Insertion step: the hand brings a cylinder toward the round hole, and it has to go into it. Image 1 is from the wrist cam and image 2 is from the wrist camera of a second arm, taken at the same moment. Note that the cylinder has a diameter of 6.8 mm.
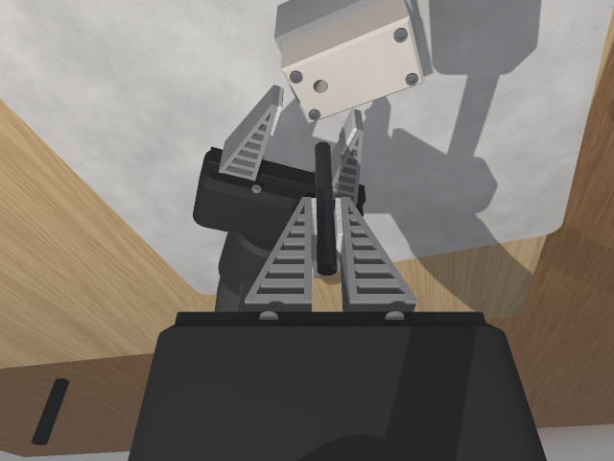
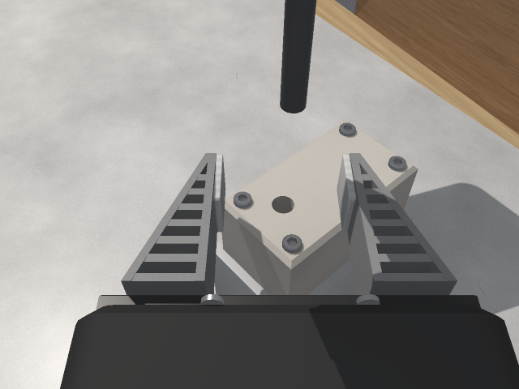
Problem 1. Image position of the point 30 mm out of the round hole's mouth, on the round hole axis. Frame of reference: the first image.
[322, 123]
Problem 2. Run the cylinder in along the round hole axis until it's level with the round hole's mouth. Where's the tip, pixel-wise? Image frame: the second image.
[285, 210]
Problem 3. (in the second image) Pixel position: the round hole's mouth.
[283, 204]
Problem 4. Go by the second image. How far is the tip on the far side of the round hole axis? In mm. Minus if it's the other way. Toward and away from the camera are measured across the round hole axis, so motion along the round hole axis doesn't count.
-2
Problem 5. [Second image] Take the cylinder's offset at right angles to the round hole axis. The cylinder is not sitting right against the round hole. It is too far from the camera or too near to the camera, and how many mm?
Too near to the camera, by 2 mm.
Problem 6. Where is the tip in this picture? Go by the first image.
[322, 147]
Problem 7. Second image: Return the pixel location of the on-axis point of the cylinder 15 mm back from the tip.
[296, 55]
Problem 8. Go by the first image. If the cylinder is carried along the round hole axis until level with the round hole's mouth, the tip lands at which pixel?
[320, 91]
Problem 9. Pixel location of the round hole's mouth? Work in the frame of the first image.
[320, 86]
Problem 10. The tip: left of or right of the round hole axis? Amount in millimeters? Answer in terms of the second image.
1 mm right
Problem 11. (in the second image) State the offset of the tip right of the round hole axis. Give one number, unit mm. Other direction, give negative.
1
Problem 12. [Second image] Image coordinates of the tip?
[292, 104]
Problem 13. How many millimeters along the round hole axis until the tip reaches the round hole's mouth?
44 mm
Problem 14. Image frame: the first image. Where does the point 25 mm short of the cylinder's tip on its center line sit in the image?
[324, 189]
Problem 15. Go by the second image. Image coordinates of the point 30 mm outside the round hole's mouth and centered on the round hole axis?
[287, 136]
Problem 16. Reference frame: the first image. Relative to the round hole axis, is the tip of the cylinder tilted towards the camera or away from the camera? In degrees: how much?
0.6° towards
